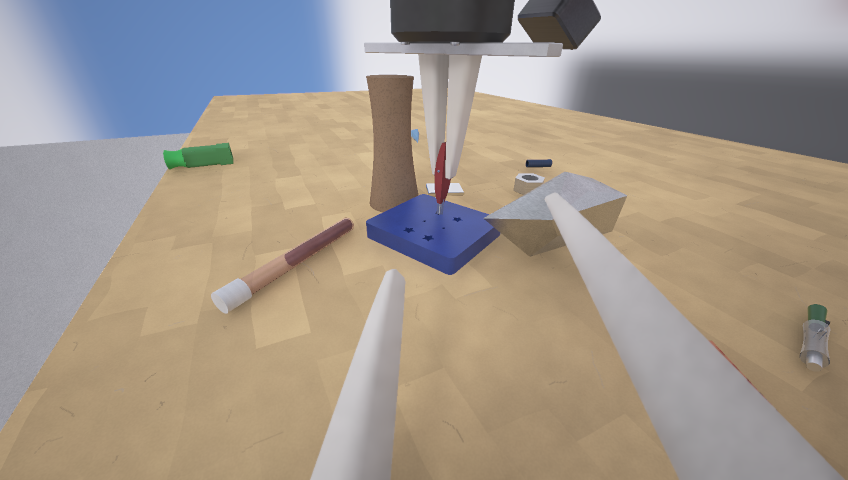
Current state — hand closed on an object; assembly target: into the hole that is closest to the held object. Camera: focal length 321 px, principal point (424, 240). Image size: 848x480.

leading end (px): (439, 213)
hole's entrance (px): (438, 213)
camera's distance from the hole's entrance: 24.9 cm
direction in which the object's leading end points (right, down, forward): [-0.05, 0.85, 0.53]
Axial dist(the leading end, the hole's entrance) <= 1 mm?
yes
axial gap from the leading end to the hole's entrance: 0.3 mm
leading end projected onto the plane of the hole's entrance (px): (439, 213)
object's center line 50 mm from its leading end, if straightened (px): (442, 147)
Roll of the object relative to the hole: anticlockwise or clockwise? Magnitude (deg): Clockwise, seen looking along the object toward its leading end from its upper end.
Hard to tell from this view: somewhere between 62° clockwise and 11° anticlockwise. A closer look or another angle would help.
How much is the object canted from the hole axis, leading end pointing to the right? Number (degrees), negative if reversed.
-2
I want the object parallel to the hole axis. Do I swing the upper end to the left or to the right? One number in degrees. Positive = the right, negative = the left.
-2
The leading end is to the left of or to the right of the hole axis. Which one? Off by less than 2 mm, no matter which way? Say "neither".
neither
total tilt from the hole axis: 2°
